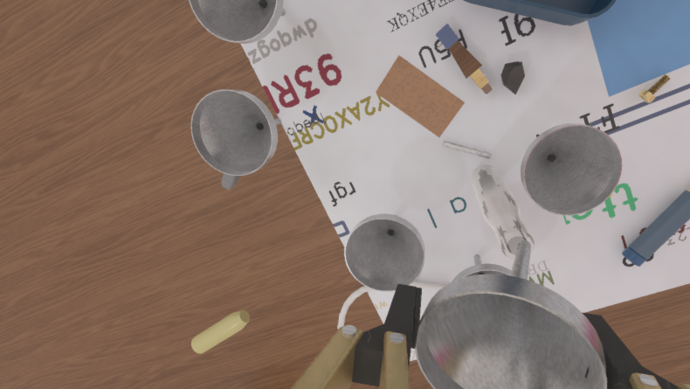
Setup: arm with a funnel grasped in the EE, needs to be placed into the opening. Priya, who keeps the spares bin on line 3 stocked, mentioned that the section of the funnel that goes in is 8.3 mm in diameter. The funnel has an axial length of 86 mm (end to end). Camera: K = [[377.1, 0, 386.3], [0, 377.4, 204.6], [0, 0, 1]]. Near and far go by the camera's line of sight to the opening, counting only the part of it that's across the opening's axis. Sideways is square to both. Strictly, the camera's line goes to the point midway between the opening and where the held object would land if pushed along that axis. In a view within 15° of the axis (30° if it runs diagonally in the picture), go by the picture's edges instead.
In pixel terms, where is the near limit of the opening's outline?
(513, 237)
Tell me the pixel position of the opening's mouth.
(517, 245)
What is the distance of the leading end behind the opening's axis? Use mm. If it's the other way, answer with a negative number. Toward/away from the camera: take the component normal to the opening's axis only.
-1.8
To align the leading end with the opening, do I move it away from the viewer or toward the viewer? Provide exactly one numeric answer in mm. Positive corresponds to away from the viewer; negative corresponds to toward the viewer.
1.8
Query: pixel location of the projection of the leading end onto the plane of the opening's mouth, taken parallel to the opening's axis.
(522, 240)
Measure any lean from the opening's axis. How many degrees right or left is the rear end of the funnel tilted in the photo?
17.7° left.
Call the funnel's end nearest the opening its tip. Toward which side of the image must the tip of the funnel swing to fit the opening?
Left
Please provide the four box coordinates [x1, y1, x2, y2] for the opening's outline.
[507, 236, 528, 255]
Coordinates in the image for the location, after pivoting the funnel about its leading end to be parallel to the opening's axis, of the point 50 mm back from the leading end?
(551, 296)
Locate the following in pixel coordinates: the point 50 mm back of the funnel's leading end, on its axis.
(513, 303)
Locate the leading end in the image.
(524, 245)
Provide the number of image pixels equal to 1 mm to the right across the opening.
1.9
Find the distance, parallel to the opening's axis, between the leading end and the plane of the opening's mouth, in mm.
6.8 mm
